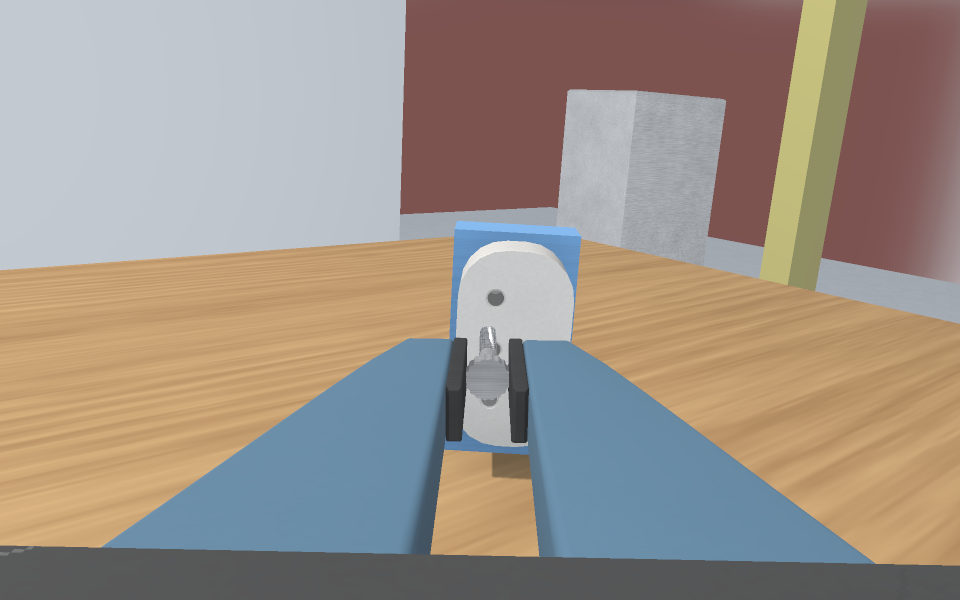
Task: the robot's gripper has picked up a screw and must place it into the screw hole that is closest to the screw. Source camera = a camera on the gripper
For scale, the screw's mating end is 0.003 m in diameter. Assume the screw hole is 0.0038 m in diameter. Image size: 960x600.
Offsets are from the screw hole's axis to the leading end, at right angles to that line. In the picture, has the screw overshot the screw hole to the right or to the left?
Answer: It has overshot to the left.

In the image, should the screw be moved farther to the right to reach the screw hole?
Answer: Yes

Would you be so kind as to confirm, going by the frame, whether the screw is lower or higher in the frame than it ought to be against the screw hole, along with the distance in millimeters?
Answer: Higher, 3 mm

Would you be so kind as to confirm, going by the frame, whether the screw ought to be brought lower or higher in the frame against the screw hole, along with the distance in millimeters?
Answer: Lower, 3 mm

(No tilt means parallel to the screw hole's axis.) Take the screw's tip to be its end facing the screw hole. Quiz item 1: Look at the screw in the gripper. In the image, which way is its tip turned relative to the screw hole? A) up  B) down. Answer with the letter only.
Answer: A
